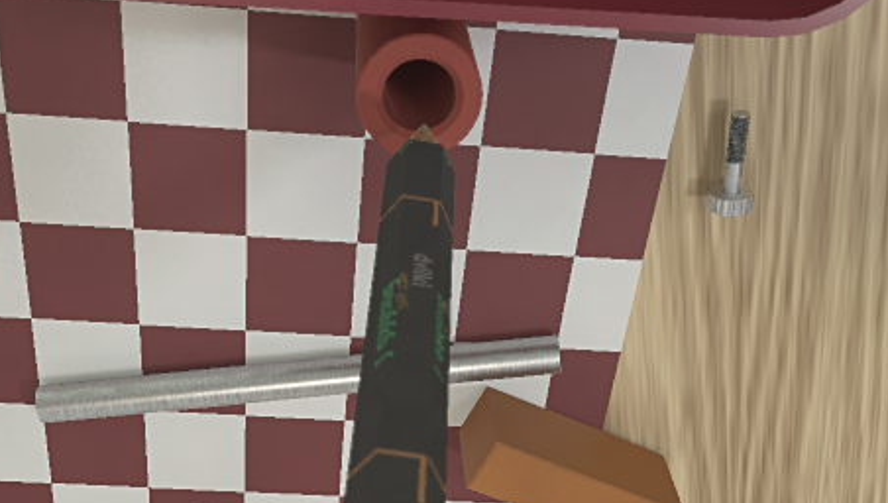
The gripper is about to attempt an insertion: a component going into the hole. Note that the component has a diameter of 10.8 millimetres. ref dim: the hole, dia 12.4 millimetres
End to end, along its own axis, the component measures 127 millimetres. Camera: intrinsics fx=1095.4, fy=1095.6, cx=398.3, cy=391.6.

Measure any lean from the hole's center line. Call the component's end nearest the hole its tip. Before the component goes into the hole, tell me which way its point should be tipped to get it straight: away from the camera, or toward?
Away
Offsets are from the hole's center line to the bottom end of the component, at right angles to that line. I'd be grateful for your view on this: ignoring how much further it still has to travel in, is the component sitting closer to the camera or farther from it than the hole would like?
farther
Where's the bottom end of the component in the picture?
(424, 127)
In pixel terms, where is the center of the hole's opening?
(419, 97)
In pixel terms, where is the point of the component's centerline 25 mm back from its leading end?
(418, 201)
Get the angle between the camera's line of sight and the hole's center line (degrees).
20
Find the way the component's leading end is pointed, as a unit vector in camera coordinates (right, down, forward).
[0.05, -0.63, 0.77]
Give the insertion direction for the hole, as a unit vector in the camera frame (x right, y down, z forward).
[-0.03, -0.57, 0.82]
